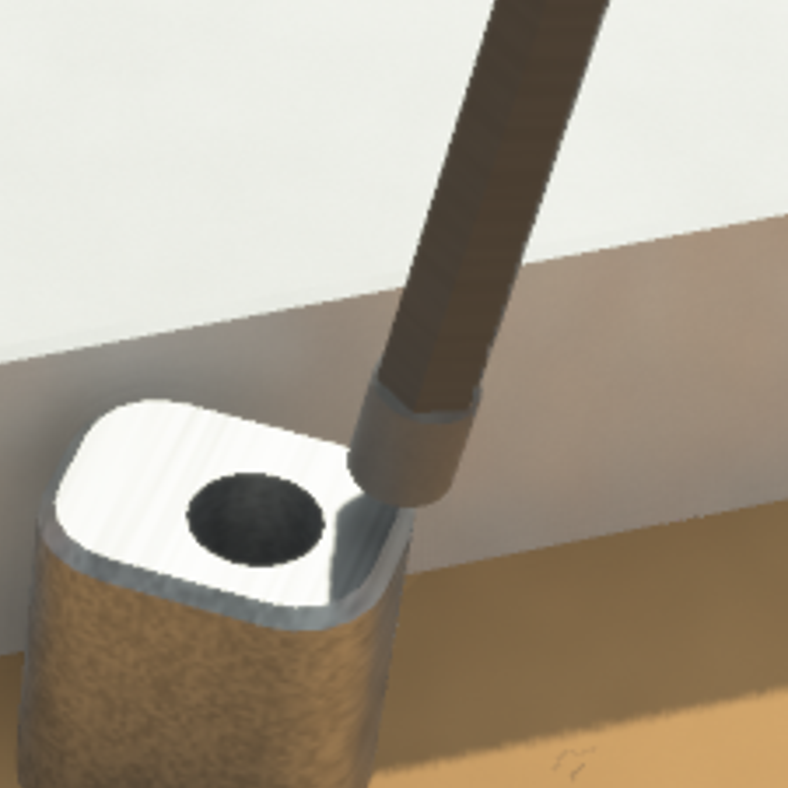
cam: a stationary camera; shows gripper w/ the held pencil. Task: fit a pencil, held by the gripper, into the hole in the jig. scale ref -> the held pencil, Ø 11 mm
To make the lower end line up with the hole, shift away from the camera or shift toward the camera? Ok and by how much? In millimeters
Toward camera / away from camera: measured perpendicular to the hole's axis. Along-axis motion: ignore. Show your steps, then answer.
Lower end at [398, 473], hole at [255, 519]
Gap along the axis ≈ 3.5 mm
Pushed straight in, it lands at [393, 499]
Its miss has a component of 37.5 px away from the camera
Scale that way ≈ 6.74 px/mm
Offset = 37.5 / 6.74 = 5.6 mm
Final answer: toward, 5.6 mm
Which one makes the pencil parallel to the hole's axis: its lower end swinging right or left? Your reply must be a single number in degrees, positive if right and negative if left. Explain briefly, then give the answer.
Lower end at [398, 473]
50 mm back along its center line: [518, 104]
If it were straight, that would be at [463, 72]
The difference has a component of 59.1 px right
At about 10.92 px/mm, that's 59.1 / 10.92 = 5.4 mm
Its rear end leans asin(5.4 / 50) = 6° that way, so its lower end points left
Final answer: 6
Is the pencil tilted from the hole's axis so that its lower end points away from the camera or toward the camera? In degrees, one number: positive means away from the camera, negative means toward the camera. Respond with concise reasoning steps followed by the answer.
Lower end at [398, 473]
50 mm back along its center line: [518, 104]
If it were straight, that would be at [463, 72]
The difference has a component of 21.8 px toward the camera
At about 6.75 px/mm, that's 21.8 / 6.75 = 3.2 mm
Its rear end leans asin(3.2 / 50) = 4° that way, so its lower end points away from the camera
Final answer: 4
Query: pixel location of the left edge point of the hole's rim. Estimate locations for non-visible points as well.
[186, 510]
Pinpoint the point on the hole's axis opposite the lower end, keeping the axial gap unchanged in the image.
[259, 493]
